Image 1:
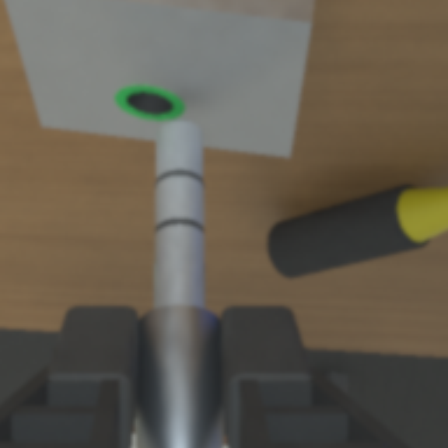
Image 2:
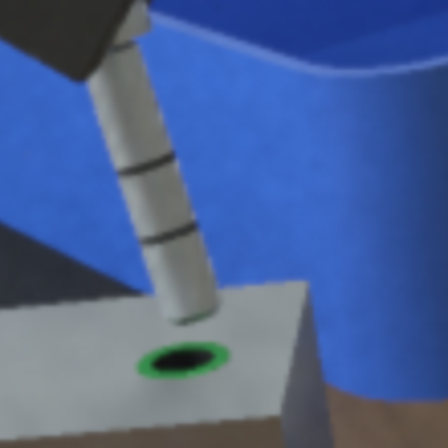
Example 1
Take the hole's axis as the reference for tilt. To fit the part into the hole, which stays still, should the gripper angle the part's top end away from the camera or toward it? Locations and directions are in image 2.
Angle the top end 10 degrees toward the camera.

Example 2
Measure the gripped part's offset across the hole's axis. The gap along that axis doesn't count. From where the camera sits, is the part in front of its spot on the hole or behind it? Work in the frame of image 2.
behind

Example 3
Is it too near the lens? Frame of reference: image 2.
No

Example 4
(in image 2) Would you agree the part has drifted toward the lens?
No

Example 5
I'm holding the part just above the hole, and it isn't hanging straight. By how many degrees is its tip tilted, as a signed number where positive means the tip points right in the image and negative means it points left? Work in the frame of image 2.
9°

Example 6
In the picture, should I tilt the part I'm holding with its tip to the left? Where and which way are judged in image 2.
Yes

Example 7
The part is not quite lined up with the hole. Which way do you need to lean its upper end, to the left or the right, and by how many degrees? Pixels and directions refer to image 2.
To the right, 9°

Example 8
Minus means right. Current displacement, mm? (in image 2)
-2 mm
